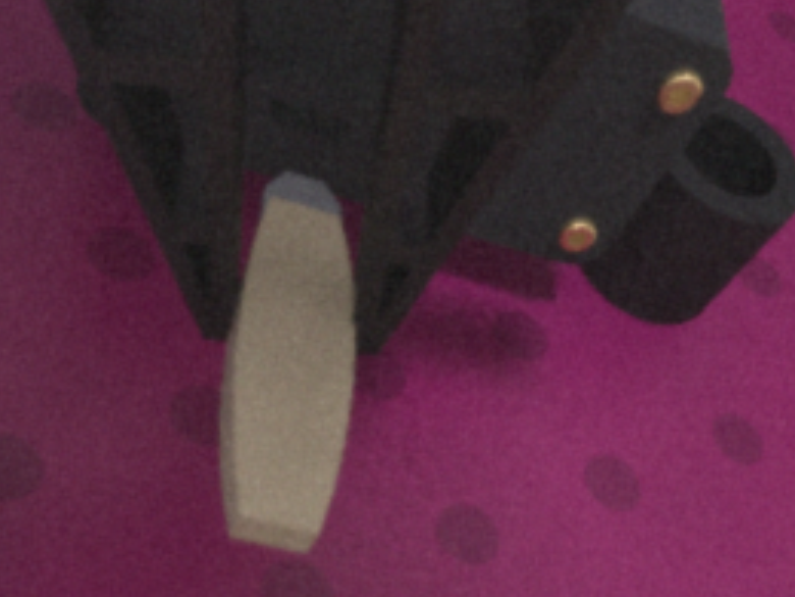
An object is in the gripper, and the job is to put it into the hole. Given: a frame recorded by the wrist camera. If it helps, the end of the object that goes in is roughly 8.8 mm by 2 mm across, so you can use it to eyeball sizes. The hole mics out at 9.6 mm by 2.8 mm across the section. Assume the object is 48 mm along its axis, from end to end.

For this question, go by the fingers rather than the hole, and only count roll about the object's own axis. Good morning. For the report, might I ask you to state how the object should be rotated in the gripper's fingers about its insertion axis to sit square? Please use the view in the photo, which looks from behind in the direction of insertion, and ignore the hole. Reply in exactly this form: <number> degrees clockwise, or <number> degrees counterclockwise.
13 degrees counterclockwise
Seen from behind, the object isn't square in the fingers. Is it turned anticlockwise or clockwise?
clockwise
